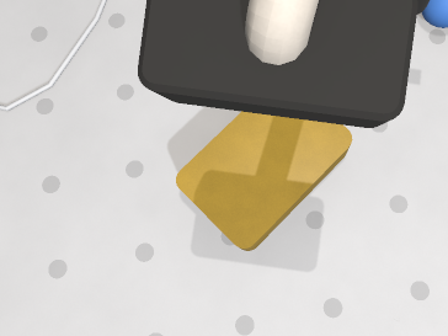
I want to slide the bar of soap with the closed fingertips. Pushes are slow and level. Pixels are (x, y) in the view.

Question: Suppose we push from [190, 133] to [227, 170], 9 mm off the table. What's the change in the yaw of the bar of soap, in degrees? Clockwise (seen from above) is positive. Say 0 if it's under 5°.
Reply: -22
